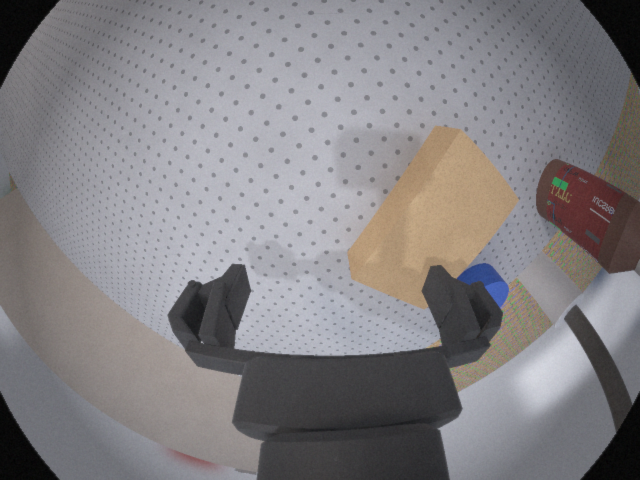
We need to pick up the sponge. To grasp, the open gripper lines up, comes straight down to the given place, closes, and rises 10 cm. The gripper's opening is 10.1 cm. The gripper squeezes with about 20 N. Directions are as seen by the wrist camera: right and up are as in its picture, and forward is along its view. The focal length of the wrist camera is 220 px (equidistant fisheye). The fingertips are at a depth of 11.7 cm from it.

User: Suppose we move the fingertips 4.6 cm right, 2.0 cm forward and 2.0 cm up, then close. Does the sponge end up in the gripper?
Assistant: No

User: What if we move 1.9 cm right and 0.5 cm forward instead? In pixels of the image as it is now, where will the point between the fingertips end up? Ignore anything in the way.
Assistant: (371, 278)

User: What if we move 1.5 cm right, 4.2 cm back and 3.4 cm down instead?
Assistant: (382, 377)

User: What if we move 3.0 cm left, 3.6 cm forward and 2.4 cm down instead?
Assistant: (293, 304)

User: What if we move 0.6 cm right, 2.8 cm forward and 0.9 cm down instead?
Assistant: (344, 286)

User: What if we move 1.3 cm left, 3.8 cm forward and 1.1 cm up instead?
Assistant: (316, 255)

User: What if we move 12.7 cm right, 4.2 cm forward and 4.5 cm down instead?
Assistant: (471, 313)

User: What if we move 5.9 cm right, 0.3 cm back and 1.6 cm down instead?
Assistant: (437, 304)
